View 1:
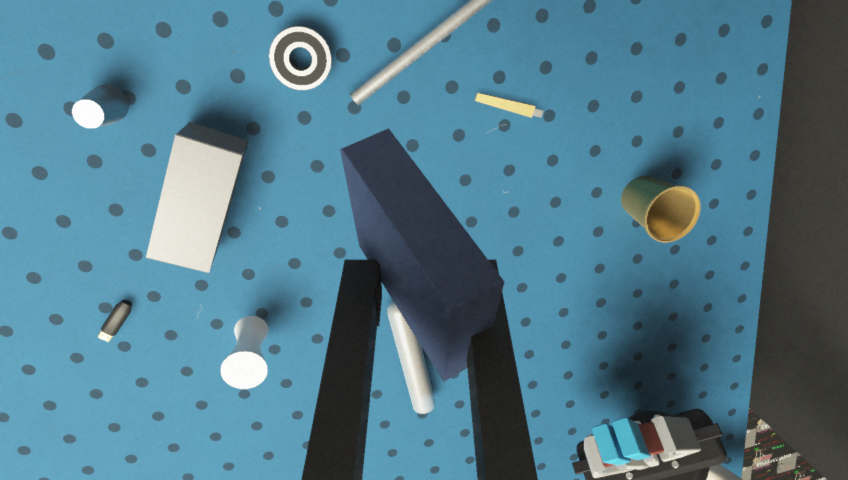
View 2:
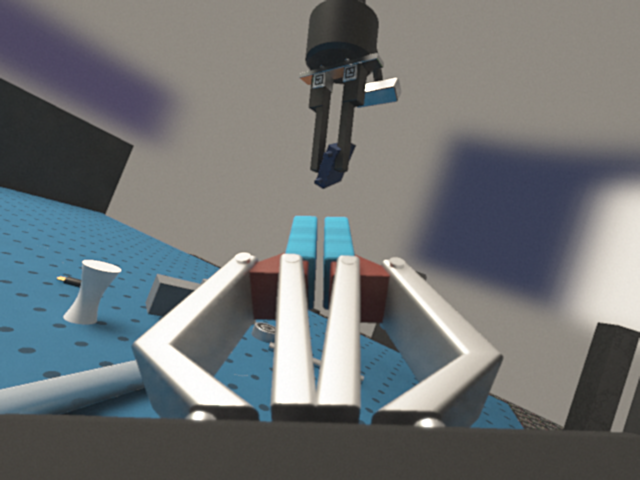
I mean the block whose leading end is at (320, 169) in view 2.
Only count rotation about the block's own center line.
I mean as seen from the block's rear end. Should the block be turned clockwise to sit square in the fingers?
yes

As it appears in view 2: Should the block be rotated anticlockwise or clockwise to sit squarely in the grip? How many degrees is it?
anticlockwise, 31 degrees

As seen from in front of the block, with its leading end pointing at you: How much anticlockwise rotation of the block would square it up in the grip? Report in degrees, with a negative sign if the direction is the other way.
31

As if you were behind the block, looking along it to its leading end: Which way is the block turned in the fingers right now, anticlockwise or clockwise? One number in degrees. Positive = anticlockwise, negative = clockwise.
31
